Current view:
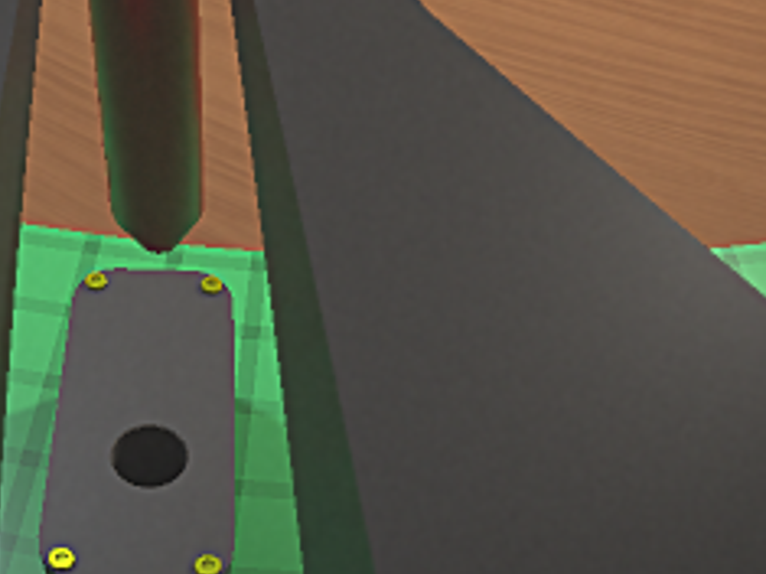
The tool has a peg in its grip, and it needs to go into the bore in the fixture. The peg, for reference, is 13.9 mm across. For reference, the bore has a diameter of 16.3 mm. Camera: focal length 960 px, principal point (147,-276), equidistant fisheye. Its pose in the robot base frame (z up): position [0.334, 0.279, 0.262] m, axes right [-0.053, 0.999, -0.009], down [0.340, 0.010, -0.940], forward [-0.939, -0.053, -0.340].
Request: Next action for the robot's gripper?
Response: Swing the peg's rear end 2° to the right, pivoting on its tip. Move the peg 2.3 mm to the left and 4.6 mm away from the viewer. Then guide it straight in.

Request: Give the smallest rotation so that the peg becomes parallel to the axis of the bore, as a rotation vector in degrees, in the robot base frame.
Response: [-2, 0, 0]

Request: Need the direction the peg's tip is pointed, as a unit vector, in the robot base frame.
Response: [-0.01, 0.04, -1.00]

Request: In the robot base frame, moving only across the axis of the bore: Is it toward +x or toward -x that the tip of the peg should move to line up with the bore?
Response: -x

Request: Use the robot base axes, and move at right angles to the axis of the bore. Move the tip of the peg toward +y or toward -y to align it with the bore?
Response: -y

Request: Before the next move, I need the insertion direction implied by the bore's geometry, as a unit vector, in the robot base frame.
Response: [0.00, 0.00, -1.00]

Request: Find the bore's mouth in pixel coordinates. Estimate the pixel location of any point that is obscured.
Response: (149,455)

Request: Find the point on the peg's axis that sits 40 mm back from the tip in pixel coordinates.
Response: (146,44)

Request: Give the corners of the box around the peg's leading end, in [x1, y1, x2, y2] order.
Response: [139, 223, 180, 253]

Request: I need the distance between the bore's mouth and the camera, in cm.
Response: 23.0 cm

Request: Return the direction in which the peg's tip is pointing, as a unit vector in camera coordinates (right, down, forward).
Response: [0.05, 0.94, 0.34]

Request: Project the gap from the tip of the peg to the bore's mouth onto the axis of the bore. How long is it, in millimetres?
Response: 86.7 mm

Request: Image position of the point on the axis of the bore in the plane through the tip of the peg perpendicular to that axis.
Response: (144,217)

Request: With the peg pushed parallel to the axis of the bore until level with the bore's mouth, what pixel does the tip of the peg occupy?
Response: (159,473)
